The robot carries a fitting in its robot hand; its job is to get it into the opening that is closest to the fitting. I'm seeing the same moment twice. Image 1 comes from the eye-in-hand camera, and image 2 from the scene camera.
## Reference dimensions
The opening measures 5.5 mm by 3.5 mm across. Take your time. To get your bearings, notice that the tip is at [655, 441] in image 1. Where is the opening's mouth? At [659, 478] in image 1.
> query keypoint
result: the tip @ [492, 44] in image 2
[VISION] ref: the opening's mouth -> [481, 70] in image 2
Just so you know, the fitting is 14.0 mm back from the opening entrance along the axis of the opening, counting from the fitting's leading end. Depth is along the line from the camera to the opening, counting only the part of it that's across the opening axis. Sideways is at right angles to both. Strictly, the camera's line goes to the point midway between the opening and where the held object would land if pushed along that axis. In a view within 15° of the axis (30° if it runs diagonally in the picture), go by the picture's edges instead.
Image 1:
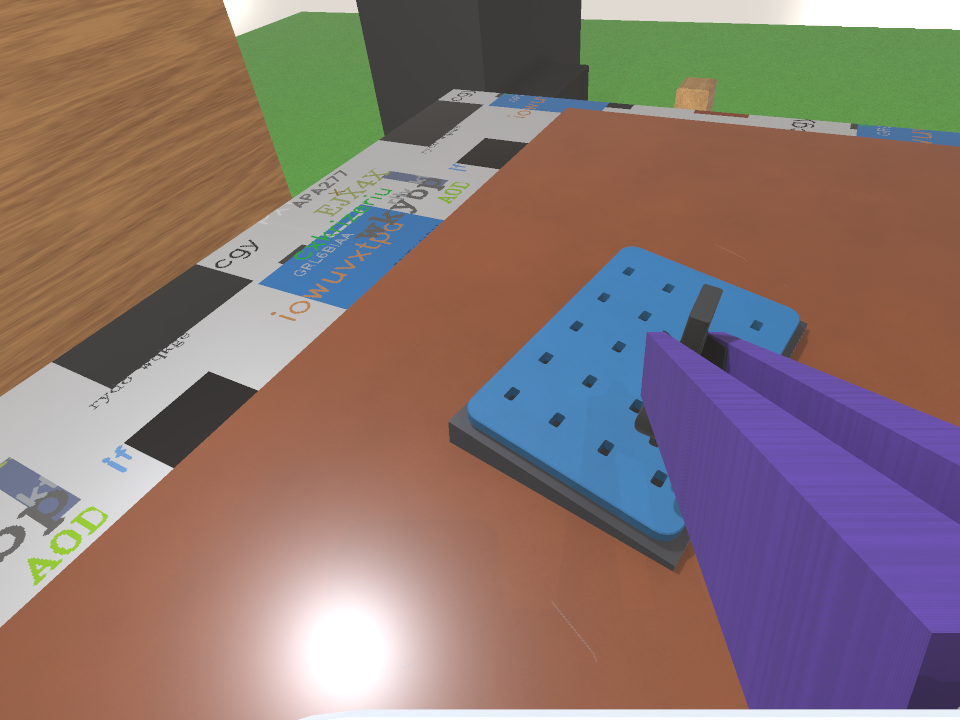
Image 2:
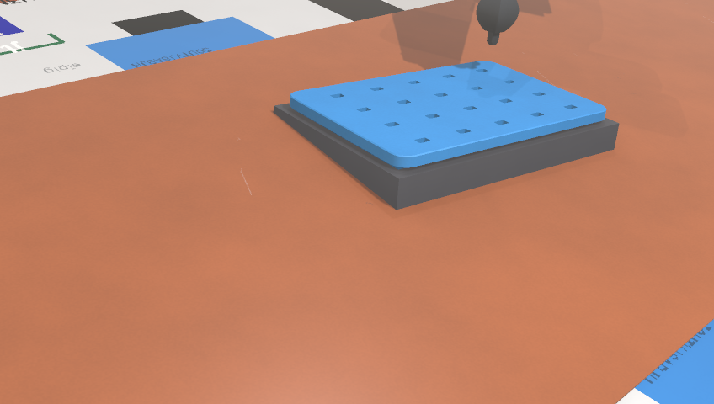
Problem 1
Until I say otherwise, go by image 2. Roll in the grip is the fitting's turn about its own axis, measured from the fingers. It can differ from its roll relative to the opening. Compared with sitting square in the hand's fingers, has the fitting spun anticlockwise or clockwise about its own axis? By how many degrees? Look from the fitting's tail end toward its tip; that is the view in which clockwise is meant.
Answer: Clockwise, 29 degrees
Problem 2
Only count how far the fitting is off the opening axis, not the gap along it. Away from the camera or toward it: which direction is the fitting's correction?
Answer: Away from the camera.
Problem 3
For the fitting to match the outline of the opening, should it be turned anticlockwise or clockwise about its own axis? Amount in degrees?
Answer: Clockwise, 8 degrees
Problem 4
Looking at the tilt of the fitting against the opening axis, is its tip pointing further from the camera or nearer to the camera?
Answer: Nearer
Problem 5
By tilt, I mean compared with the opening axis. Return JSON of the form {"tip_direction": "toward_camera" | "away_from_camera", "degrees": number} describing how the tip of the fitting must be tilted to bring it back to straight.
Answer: {"tip_direction": "away_from_camera", "degrees": 2}
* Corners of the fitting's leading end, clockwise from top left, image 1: [653, 434], [662, 437], [657, 447], [649, 444]
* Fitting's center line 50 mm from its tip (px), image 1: [703, 312]
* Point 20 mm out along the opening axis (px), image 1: [675, 439]
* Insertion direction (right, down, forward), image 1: [0.00, 0.68, 0.73]
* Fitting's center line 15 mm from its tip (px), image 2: [497, 11]
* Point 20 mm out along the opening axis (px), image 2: [487, 28]
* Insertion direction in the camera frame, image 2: [-0.08, 0.90, 0.43]
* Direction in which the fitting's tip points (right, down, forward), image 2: [-0.11, 0.91, 0.41]
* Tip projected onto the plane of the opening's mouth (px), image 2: [487, 73]
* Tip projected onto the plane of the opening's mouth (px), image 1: [645, 468]
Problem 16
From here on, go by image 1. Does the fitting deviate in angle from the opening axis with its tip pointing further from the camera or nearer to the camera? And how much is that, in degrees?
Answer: Further, 2 degrees
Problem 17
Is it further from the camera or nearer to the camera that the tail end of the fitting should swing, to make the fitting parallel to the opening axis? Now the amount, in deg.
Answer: Further, 2 degrees
